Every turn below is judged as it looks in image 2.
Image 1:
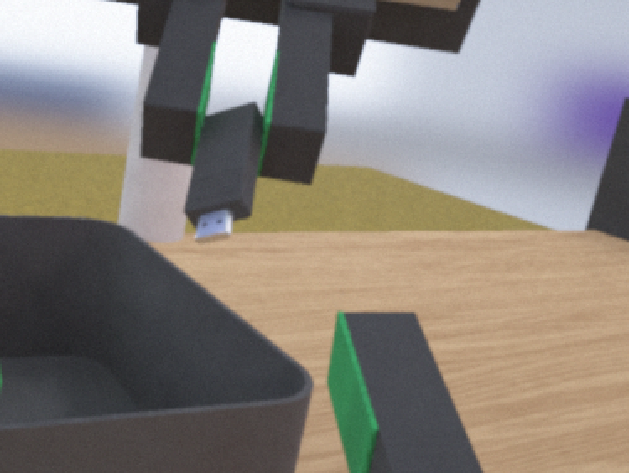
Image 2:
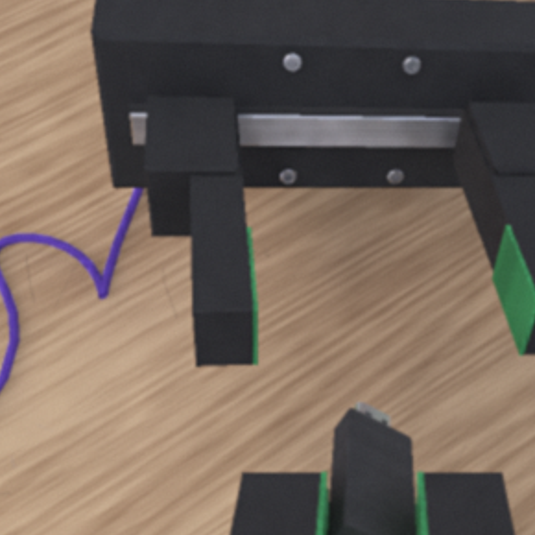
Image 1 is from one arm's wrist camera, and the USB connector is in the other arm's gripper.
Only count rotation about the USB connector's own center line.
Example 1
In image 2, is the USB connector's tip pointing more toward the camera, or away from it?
away
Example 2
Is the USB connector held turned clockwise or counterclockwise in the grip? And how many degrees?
clockwise, 31°
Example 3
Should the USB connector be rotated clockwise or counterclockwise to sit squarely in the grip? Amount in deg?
counterclockwise, 31°
